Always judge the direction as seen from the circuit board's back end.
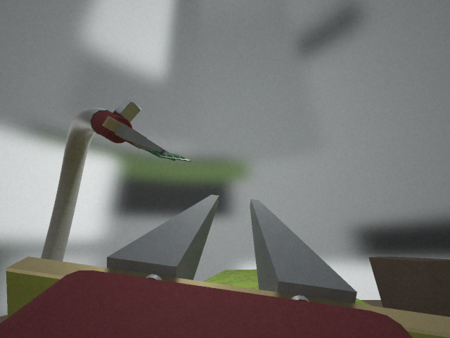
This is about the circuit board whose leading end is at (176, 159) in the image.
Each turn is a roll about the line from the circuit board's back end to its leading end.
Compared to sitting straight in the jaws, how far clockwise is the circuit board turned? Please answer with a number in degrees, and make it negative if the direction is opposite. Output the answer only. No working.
+18
